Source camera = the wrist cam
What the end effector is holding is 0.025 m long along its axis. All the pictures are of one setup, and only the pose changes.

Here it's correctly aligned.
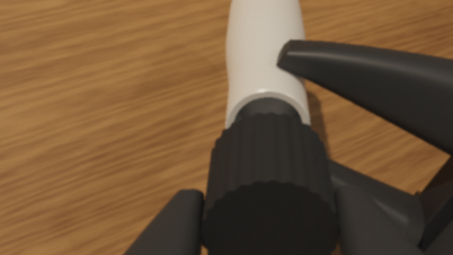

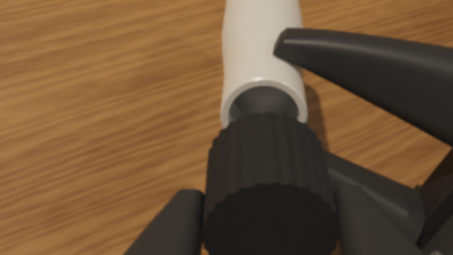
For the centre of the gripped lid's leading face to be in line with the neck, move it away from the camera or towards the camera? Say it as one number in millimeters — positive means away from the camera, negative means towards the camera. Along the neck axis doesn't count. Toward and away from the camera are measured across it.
-4
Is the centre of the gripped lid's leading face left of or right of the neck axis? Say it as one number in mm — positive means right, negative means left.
0
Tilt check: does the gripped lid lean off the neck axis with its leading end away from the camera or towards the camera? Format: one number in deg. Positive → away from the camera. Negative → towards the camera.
-1
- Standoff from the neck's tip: 14 mm

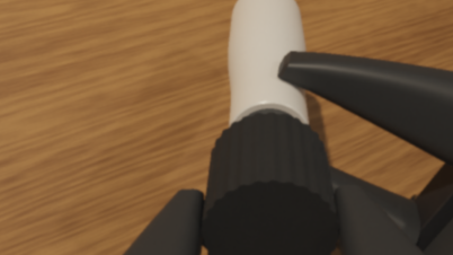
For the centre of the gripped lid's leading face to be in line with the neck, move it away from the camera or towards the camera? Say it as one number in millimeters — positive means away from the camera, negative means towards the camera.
5
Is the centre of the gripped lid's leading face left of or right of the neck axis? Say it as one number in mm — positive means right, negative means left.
0
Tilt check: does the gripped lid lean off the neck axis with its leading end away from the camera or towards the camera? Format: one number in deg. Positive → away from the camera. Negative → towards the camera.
1
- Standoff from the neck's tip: 19 mm

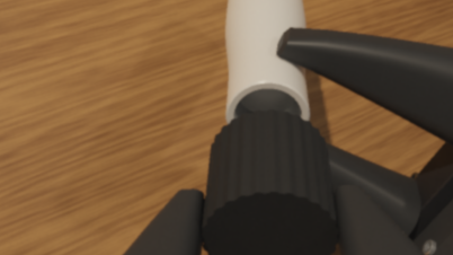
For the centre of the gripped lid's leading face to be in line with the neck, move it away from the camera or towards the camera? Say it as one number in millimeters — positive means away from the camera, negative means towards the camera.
2
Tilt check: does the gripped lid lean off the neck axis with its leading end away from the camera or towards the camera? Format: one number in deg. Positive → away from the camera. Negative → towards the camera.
-3
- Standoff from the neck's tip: 19 mm

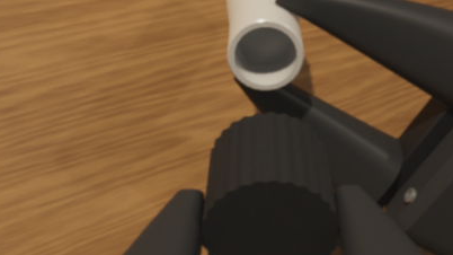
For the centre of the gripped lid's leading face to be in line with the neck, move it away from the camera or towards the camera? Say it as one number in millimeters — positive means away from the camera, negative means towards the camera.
-9
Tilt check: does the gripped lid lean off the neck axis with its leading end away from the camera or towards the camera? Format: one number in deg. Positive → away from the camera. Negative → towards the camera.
0
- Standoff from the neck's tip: 40 mm
